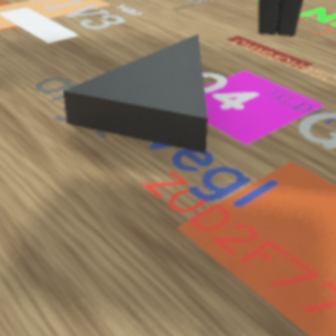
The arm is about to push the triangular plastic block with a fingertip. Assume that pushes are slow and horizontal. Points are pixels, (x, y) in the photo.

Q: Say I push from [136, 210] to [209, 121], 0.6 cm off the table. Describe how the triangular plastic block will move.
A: It slides, and turns counterclockwise by about 20° (seen from above).

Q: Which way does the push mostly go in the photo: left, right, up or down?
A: up
